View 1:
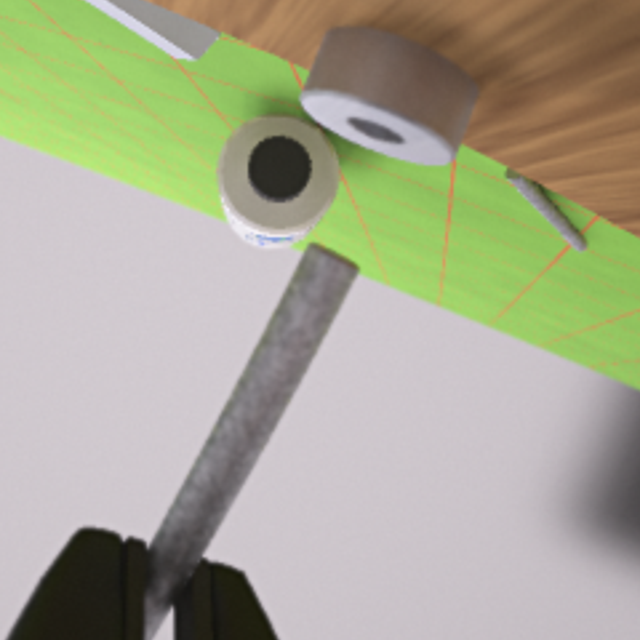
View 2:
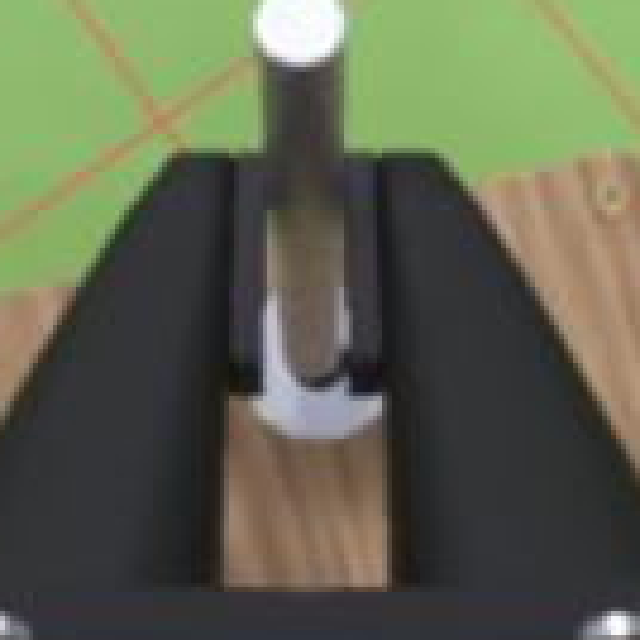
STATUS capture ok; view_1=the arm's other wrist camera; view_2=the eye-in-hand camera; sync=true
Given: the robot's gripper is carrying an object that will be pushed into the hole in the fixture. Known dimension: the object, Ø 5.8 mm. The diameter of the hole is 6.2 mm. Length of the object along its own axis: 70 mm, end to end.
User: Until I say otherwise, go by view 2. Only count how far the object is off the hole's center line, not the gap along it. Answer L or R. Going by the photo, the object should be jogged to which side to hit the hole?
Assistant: R

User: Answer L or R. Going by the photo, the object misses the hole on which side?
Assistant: L

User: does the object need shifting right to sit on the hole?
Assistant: yes

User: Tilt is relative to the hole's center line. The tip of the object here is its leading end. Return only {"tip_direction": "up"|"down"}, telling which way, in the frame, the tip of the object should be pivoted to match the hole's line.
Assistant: {"tip_direction": "up"}
